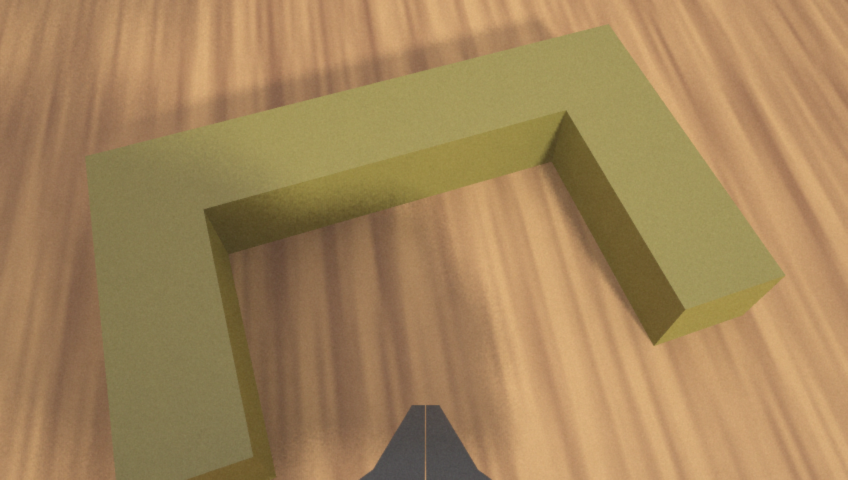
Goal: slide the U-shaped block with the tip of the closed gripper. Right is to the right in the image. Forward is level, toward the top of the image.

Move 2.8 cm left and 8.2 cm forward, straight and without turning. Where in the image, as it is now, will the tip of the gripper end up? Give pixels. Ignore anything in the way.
[326, 124]

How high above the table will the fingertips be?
1.3 cm

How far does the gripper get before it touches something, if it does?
About 6.1 cm
